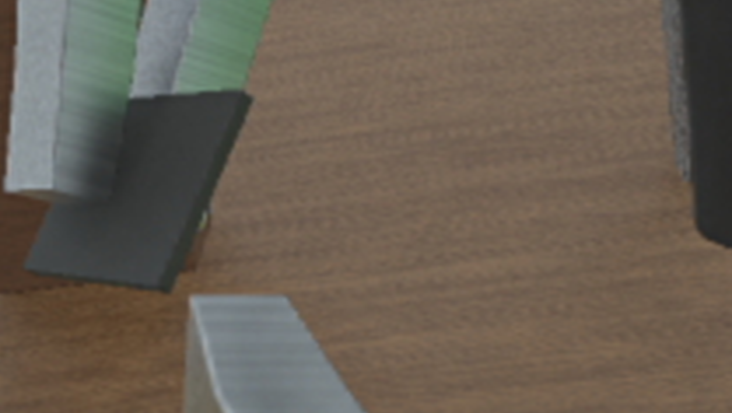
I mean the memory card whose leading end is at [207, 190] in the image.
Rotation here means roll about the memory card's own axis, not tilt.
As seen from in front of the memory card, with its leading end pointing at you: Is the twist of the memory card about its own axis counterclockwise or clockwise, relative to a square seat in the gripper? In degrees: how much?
Clockwise, 14°
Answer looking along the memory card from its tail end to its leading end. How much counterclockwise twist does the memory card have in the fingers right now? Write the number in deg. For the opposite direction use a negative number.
+14
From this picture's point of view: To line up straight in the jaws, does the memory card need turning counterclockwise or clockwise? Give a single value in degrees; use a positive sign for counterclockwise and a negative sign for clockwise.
+14
